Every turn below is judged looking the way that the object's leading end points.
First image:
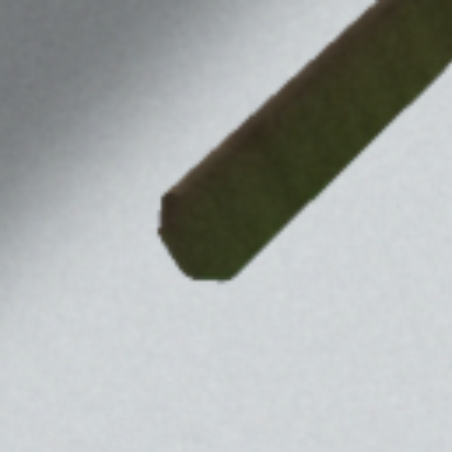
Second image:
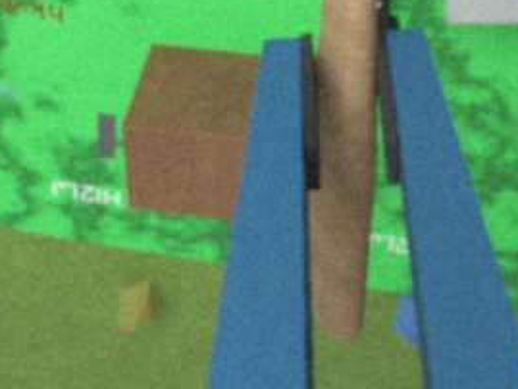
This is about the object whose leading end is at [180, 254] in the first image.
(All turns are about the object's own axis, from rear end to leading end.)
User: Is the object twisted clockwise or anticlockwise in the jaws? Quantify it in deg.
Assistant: Anticlockwise, 30°
